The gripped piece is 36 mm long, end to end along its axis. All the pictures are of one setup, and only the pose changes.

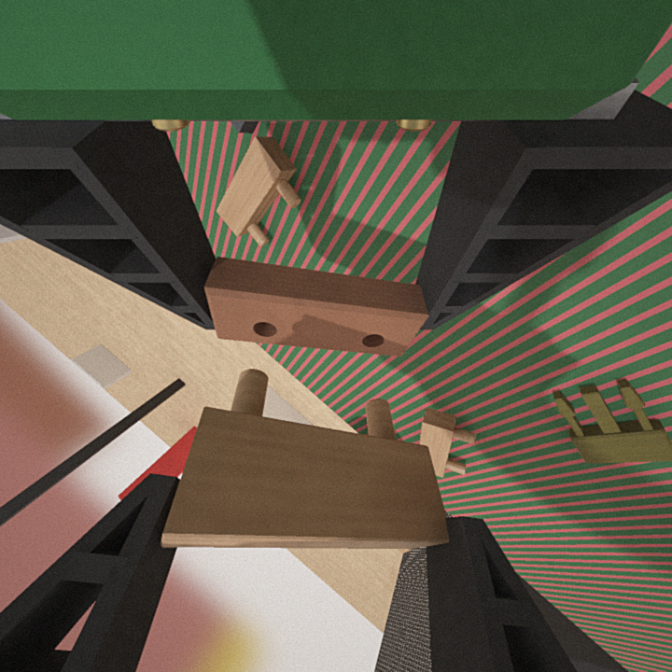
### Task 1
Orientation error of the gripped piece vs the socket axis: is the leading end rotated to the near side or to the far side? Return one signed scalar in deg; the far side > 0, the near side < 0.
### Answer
4.7
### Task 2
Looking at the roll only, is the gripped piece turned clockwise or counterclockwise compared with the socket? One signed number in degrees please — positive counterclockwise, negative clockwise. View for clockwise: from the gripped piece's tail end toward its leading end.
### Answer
-15.8
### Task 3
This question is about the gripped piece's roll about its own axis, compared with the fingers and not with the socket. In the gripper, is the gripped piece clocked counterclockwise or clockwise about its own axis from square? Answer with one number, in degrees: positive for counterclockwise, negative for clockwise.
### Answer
-15.3
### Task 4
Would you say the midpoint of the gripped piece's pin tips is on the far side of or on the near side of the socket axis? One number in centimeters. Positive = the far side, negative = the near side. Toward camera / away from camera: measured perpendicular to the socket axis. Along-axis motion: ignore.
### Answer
-0.38
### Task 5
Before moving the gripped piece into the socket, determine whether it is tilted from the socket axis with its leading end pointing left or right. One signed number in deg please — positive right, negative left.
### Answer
-0.8
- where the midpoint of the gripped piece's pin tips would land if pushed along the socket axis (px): [322, 328]

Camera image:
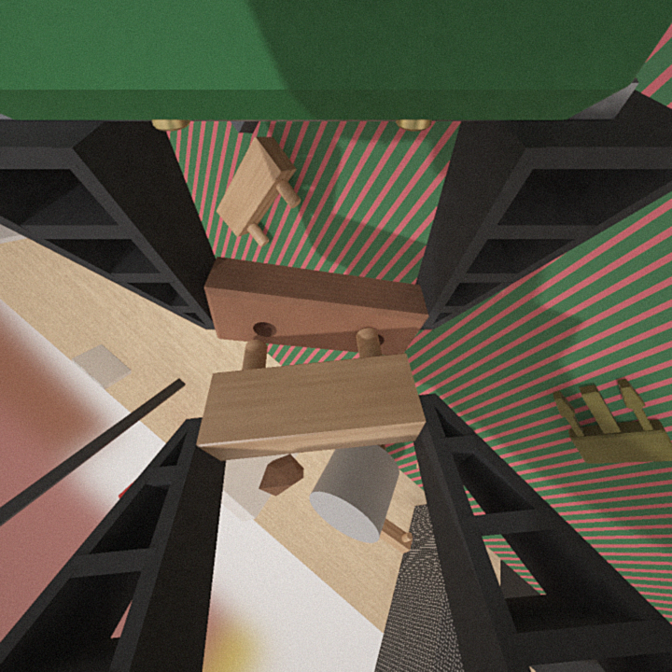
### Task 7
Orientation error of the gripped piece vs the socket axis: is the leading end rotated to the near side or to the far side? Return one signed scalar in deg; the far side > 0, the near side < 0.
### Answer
0.5
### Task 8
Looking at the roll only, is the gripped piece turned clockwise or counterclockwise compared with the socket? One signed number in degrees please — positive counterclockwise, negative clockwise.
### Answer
14.4
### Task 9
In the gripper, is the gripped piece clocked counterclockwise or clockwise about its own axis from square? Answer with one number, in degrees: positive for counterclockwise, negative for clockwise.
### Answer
0.0
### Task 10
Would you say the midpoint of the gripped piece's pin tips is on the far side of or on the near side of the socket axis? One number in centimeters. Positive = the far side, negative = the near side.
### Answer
0.03
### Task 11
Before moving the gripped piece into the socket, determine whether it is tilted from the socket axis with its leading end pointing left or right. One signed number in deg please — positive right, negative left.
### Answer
-3.8
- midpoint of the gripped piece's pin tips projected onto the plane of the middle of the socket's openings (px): [311, 335]

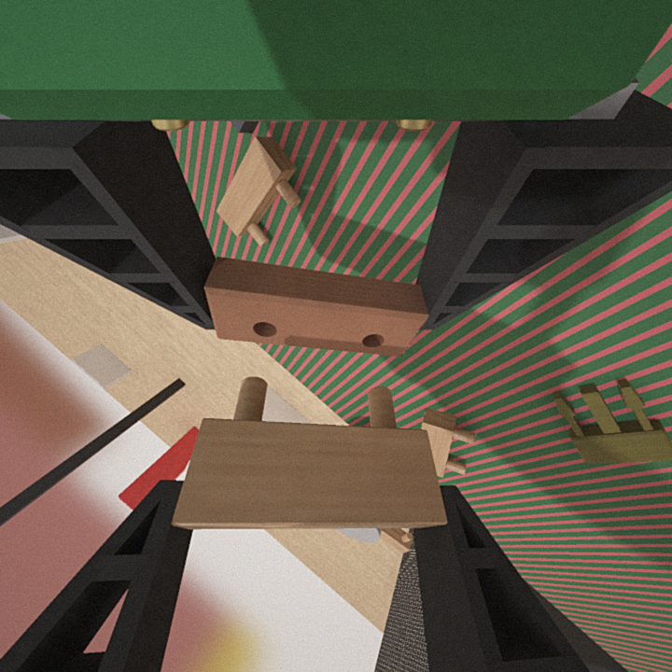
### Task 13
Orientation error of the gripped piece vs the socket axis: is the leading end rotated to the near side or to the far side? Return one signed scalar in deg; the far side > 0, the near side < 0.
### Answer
0.0
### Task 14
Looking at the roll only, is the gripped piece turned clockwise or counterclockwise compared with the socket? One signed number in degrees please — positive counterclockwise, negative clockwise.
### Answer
0.0
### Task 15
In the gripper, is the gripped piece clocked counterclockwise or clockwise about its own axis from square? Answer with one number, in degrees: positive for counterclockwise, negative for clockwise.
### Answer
0.0
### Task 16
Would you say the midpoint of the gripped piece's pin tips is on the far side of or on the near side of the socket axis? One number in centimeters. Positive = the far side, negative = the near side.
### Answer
0.00
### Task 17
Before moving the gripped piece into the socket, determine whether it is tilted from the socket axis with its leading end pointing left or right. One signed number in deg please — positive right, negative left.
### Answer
0.0
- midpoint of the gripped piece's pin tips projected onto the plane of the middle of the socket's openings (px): [320, 335]

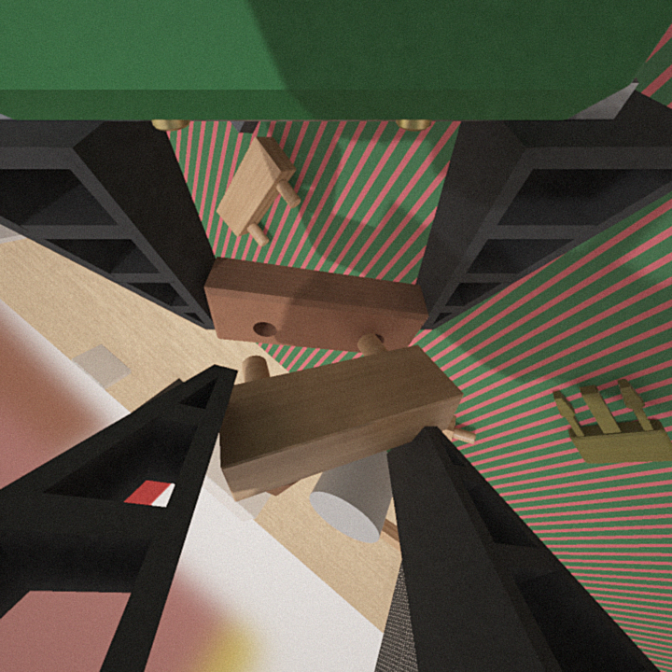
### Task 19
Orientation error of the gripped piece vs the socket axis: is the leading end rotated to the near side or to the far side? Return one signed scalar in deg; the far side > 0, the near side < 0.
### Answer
15.3
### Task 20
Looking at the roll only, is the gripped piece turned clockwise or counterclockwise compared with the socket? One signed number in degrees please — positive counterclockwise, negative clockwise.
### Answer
5.2
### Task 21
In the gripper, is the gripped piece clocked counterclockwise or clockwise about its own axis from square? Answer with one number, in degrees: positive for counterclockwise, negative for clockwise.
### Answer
24.3
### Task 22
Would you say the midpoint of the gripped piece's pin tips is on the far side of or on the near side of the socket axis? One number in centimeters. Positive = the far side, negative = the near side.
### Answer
-0.14
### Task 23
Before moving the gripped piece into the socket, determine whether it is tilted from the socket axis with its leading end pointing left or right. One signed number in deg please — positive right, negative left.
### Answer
-18.5
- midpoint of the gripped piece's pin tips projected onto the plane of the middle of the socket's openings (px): [314, 332]

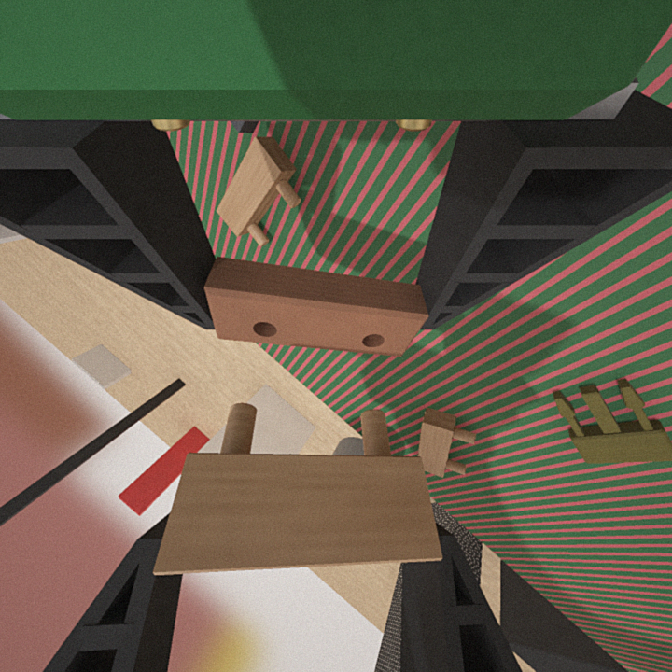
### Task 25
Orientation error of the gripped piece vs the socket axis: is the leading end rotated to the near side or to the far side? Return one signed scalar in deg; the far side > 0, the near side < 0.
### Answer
-0.1
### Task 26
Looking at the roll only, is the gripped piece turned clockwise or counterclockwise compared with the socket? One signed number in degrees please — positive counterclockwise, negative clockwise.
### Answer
0.0
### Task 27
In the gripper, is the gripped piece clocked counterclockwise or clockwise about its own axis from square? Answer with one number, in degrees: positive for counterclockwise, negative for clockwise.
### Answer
0.0
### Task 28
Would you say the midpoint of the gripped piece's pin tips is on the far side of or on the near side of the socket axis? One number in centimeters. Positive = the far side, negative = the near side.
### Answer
0.25
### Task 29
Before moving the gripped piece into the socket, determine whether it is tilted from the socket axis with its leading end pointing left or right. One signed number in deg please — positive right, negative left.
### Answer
-1.0
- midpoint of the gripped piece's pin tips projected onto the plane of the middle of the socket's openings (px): [314, 339]

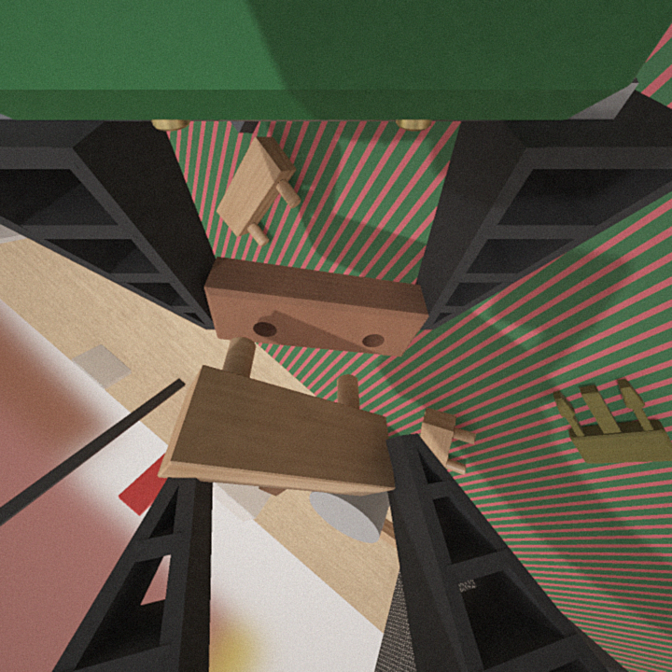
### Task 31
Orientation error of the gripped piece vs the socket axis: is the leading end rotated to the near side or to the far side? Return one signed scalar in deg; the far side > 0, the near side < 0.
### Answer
0.0
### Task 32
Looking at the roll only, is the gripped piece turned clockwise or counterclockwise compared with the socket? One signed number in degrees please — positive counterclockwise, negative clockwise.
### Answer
-24.7
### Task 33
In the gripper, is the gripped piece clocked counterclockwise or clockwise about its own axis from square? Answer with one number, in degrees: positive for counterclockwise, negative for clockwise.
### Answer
-26.1
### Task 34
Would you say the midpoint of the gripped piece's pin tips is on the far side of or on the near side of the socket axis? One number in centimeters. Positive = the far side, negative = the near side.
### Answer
0.08
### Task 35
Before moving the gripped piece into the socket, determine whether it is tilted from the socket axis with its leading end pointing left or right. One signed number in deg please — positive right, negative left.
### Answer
0.0
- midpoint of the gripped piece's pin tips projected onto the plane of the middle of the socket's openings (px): [302, 335]

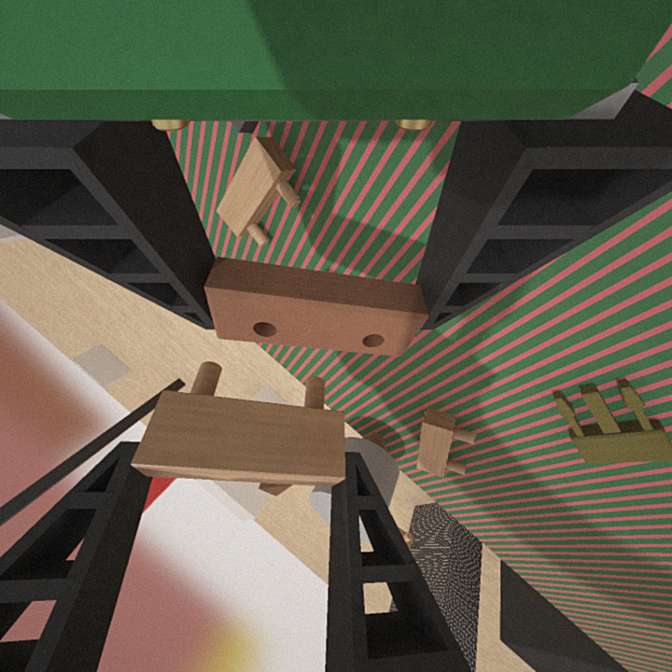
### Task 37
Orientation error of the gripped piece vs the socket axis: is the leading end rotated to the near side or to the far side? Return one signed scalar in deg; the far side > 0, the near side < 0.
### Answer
-0.4
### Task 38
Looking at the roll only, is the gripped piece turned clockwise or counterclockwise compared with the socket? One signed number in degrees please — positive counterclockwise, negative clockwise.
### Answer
-5.1
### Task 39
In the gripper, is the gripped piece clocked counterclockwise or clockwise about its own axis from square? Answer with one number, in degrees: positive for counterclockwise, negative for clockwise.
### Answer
-2.0
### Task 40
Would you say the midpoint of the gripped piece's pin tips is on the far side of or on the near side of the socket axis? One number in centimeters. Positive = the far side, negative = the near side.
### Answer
1.79
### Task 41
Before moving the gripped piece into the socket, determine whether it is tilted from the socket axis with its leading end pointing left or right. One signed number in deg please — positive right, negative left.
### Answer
1.2
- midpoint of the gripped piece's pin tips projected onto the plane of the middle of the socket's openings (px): [268, 357]

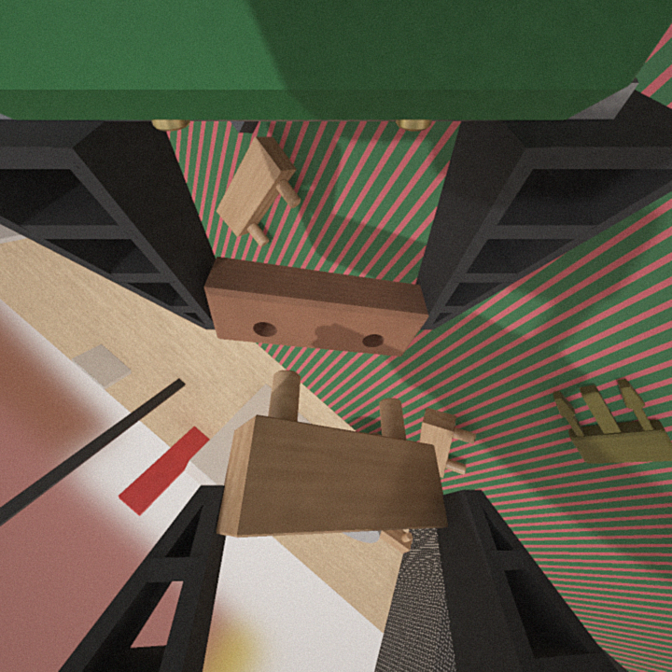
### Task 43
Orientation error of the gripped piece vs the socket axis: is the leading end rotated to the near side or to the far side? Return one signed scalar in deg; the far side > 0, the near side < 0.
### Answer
-4.8
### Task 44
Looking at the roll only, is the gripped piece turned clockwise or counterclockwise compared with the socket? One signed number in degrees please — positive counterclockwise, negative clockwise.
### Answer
-23.3
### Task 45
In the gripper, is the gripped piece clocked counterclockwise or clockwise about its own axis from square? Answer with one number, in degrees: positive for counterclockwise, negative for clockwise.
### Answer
-23.3
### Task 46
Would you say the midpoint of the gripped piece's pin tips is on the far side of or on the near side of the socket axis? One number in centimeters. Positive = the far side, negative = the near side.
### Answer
0.09
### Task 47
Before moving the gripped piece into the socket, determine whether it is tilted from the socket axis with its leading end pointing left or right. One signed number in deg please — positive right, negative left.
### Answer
0.5
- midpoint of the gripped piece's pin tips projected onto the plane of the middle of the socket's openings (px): [342, 336]
